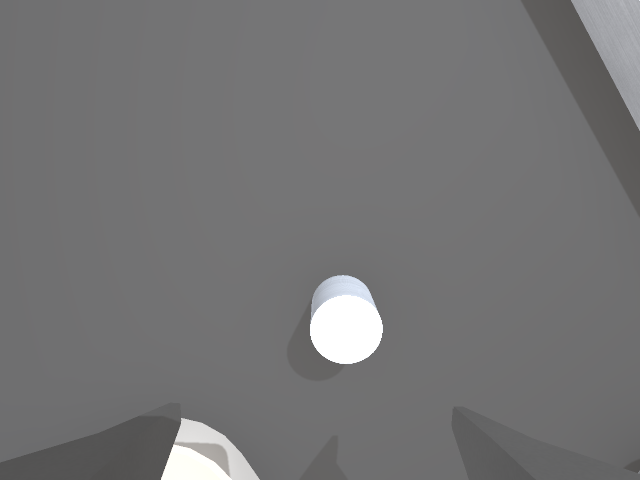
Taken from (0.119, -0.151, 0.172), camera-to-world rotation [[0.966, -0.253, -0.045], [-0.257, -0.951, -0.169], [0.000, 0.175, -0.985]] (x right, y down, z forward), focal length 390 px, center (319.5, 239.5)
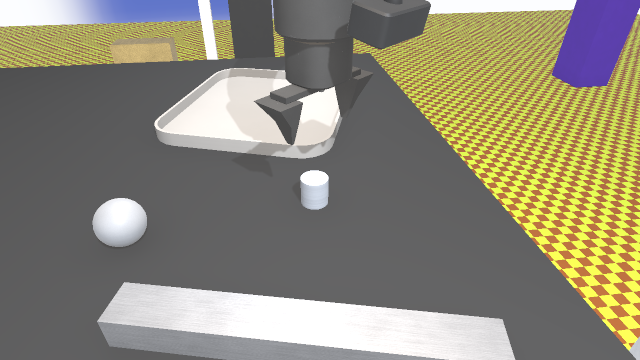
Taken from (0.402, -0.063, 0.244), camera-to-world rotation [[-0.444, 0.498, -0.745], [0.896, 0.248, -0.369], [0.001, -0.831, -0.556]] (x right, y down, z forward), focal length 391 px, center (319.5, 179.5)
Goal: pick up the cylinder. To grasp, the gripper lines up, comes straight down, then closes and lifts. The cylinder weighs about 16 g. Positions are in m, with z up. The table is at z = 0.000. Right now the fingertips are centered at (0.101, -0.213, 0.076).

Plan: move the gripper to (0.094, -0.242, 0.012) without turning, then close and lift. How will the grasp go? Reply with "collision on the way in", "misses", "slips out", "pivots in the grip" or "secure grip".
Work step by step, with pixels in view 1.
Open fingertips: (237, 384) and (401, 386)
Their height above the table: 0.012 m
Way in: clear.
Between the pads: nothing. They close 0.016 m to the side of it.
Answer: misses
